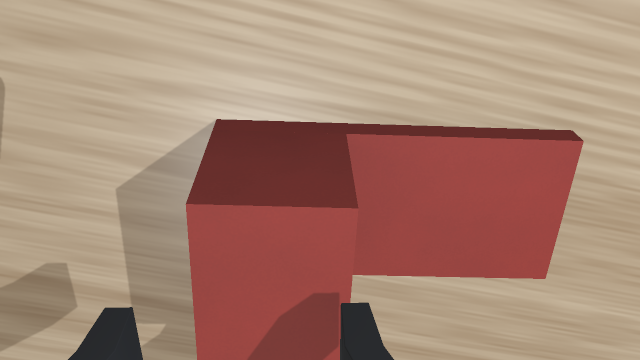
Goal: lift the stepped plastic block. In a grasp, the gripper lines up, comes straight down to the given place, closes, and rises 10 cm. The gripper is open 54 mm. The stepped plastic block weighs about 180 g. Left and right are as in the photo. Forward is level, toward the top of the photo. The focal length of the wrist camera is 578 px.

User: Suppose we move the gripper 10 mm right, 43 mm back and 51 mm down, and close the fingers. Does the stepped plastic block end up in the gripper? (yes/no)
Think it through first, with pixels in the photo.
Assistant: Open fingertips: (214, 327) and (356, 324)
Their height above the table: 20 mm
Way in: clear.
Between the pads: nothing. They close 6 mm to the side of it.
Answer: no

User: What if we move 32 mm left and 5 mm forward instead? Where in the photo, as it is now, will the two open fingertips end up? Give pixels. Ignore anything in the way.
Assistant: (12, 324) and (218, 320)

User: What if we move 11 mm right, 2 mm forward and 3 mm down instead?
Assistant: (181, 323) and (379, 319)

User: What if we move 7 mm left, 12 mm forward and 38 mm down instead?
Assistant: (140, 222) and (311, 219)

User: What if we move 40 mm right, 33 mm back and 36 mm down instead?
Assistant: (292, 334) and (446, 330)

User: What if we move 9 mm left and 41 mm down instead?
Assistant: (142, 249) and (306, 246)

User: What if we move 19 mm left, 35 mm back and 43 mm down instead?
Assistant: (129, 326) and (278, 323)

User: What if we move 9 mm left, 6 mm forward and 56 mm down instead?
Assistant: (150, 211) and (305, 209)

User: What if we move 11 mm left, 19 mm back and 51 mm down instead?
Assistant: (152, 278) and (302, 275)
